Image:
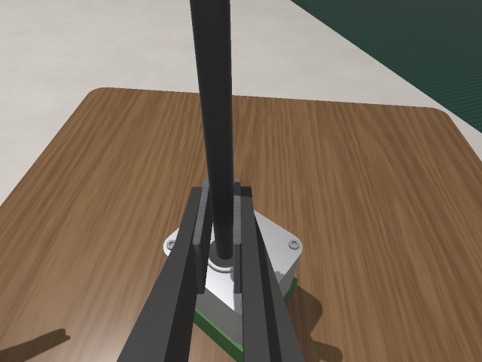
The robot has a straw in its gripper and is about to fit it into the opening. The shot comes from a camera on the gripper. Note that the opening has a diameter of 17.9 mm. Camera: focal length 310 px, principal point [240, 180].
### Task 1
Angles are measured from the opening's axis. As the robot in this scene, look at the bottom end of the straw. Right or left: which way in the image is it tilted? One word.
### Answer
right
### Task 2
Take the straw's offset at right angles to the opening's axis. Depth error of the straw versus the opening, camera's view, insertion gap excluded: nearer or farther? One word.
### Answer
nearer
